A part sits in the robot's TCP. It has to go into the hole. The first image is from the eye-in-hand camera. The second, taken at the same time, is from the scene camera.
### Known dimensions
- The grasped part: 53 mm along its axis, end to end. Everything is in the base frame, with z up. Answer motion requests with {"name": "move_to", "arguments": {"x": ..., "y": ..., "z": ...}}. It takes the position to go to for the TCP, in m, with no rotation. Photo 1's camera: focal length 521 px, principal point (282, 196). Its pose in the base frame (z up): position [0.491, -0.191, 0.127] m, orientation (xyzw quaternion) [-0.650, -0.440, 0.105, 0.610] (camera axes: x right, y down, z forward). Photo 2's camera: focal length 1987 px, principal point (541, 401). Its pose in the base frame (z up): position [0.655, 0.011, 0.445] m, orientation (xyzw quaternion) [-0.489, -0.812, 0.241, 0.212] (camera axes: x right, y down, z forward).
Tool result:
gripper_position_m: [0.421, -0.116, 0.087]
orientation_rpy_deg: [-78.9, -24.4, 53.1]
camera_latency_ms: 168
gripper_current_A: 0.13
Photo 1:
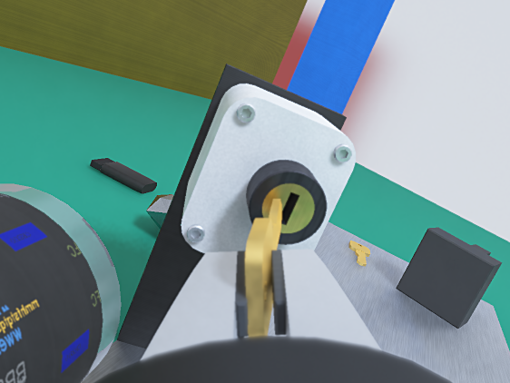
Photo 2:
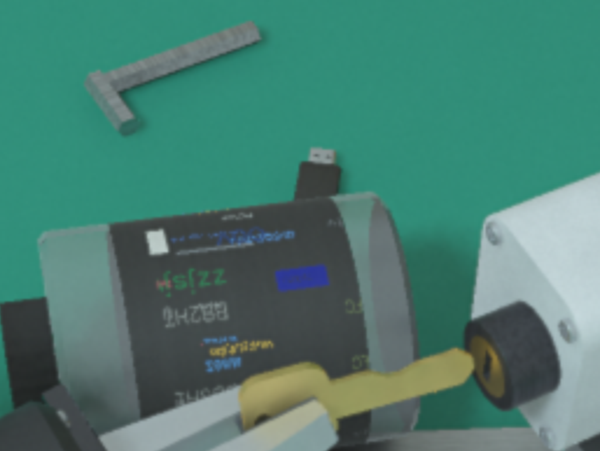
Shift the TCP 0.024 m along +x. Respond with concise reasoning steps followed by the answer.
Now at [0.421, -0.116, 0.087]
Move by [0.024, 0.000, 0.000]
x: 0.421 + 0.024 = 0.445
y: -0.116 + 0.000 = -0.116
z: 0.087 + 0.000 = 0.087
So: {"name": "move_to", "arguments": {"x": 0.445, "y": -0.116, "z": 0.087}}
